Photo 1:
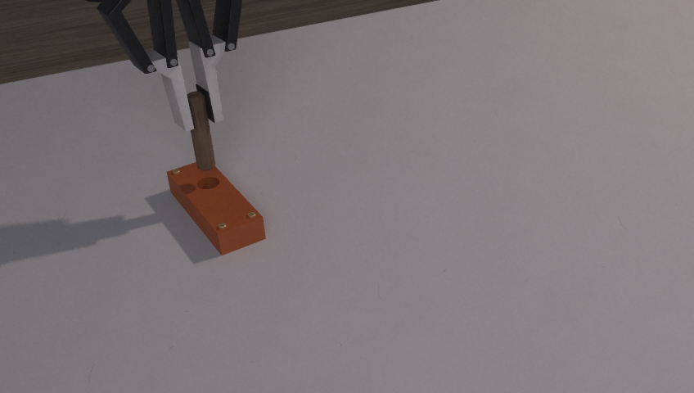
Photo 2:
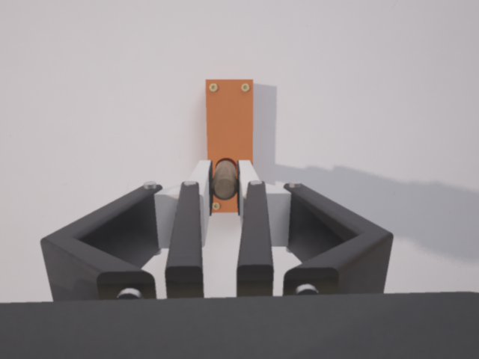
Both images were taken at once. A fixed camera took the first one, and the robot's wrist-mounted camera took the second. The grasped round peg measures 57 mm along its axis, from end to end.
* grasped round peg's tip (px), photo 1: (206, 167)
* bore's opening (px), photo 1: (208, 183)
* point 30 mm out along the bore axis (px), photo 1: (201, 146)
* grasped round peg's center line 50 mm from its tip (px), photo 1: (195, 103)
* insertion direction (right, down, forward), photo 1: [0.06, 0.84, 0.55]
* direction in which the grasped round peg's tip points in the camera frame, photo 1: [0.05, 0.84, 0.55]
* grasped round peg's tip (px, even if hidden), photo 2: (225, 170)
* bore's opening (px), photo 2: (226, 168)
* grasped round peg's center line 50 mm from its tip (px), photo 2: (224, 185)
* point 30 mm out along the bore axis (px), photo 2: (226, 176)
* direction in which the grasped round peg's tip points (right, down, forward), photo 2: [-0.04, -0.18, 0.98]
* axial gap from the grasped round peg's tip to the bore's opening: 14 mm
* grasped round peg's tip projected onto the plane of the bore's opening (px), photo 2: (225, 167)
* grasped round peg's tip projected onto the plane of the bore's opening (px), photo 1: (209, 183)

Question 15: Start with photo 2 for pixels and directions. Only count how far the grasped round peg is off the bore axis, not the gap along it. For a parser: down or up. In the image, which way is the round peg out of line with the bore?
up

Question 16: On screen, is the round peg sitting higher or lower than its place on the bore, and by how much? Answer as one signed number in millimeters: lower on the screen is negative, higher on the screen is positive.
+1 mm

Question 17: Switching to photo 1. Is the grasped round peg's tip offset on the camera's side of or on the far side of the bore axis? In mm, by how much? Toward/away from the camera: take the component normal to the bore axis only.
camera's side, 1 mm

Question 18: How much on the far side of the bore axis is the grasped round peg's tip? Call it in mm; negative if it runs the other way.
-1
